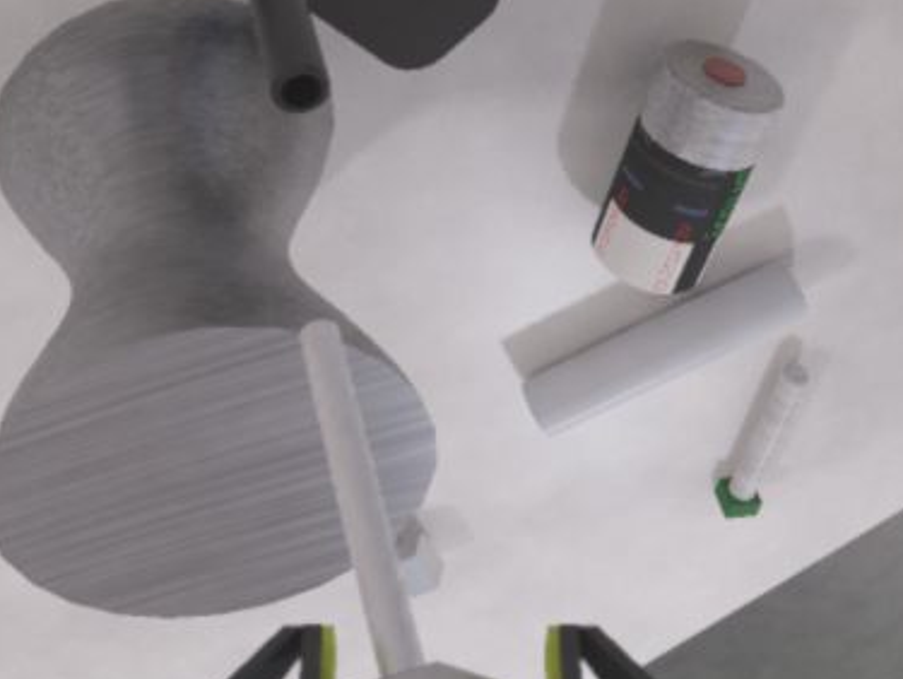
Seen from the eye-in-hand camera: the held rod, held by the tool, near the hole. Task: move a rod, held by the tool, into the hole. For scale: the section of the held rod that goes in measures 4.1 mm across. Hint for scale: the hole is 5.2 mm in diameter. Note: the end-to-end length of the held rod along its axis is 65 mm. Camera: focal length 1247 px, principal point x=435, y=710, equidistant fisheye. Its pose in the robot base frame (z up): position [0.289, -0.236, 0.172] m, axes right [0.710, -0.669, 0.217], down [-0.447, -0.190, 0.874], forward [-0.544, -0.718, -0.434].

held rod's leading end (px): x=319, y=333
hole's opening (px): x=301, y=91
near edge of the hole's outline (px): x=297, y=75
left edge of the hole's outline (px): x=281, y=96
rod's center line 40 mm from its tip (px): x=401, y=667
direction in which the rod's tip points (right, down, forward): [-0.23, -0.87, 0.44]
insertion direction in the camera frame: [-0.22, -0.87, 0.43]
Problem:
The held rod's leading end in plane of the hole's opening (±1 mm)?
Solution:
no
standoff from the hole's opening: 42.6 mm
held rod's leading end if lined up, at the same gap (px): x=363, y=321
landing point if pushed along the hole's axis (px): x=265, y=101
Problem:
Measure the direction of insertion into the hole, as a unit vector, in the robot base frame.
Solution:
[0.00, 0.00, -1.00]
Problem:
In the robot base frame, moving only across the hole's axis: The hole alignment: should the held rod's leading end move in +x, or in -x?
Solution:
+x
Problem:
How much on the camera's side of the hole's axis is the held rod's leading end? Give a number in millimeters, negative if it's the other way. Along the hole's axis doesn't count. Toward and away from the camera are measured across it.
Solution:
-0.2
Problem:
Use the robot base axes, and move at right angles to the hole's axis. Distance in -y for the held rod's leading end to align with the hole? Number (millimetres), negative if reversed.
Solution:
2.7
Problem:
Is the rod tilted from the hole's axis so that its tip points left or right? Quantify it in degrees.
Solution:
left, 1°
